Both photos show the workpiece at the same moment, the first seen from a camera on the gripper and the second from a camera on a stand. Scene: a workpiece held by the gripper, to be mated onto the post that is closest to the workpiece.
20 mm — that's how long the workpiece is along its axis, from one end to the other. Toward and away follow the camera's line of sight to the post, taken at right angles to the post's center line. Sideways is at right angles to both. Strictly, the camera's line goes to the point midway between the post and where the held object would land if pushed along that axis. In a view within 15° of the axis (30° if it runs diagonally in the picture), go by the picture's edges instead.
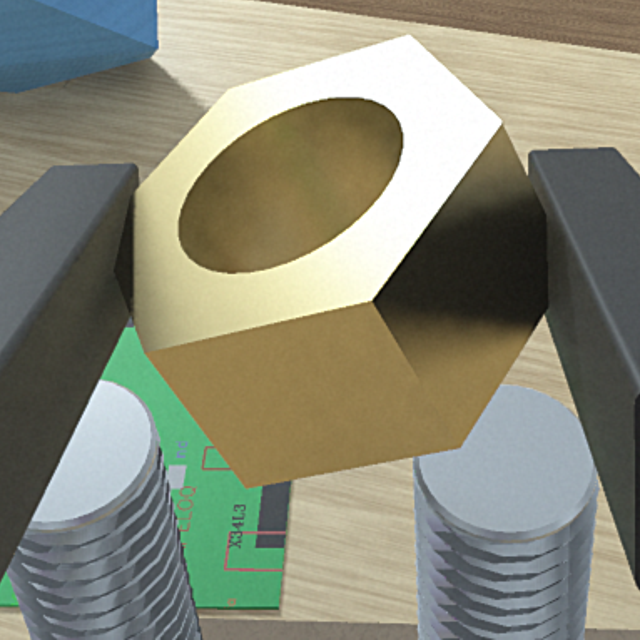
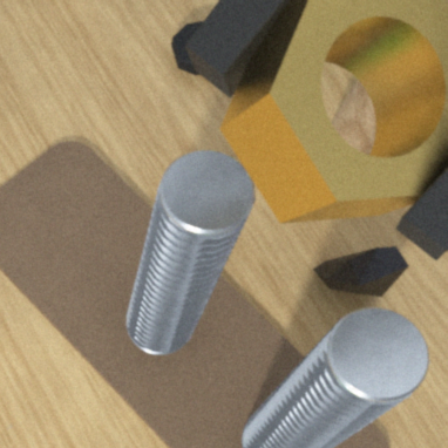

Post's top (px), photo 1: (505, 454)
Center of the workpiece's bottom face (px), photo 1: (373, 317)
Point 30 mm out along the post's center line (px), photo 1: (510, 287)
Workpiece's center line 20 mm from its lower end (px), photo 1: (291, 182)
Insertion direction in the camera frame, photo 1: [0.04, 0.81, 0.58]
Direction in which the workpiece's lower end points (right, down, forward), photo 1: [0.40, 0.77, 0.49]
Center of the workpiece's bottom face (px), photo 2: (321, 123)
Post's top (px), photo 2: (207, 189)
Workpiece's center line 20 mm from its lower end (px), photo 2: (383, 88)
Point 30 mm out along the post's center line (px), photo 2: (235, 112)
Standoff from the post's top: 34.1 mm
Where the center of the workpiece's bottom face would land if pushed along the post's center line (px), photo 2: (275, 210)
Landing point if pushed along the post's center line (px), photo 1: (384, 510)

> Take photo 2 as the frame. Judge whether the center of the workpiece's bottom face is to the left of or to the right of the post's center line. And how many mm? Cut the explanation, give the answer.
Right, 16.9 mm

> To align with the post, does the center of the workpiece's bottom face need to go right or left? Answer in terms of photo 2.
Left

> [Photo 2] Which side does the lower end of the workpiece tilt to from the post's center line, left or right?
Left

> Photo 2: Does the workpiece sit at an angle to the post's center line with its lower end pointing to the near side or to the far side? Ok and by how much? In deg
Far side, 10.9°

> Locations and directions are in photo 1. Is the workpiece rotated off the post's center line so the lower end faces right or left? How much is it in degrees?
Right, 21.5°
